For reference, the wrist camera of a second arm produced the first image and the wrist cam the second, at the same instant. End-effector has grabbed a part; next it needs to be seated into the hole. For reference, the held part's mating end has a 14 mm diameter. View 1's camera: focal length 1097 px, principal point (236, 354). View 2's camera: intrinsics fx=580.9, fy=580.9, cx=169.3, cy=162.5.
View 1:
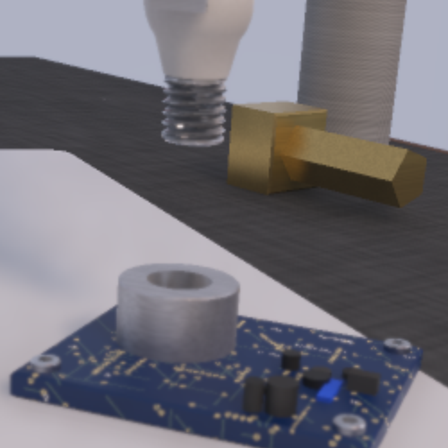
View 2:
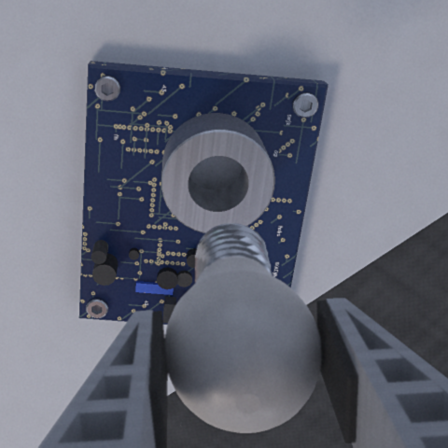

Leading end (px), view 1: (193, 139)
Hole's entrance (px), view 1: (179, 279)
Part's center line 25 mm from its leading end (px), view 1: (198, 21)
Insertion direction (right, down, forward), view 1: [-0.08, 0.93, 0.35]
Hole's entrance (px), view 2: (218, 184)
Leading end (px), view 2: (230, 253)
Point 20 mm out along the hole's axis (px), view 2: (225, 220)
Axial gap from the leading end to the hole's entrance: 32 mm
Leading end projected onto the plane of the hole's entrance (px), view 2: (218, 188)
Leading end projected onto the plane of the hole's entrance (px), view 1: (184, 280)
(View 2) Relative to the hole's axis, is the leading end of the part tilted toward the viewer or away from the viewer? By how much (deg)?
Away, 1.0°
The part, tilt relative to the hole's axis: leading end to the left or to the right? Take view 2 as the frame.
Right
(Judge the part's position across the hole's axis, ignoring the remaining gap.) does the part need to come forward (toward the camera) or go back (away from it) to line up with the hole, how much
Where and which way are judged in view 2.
forward, 1 mm
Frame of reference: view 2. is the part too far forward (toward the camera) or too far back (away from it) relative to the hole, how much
too far back, 1 mm
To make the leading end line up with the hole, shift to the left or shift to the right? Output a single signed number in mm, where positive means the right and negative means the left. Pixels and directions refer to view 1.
-1
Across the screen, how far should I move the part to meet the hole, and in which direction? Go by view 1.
1 mm to the left
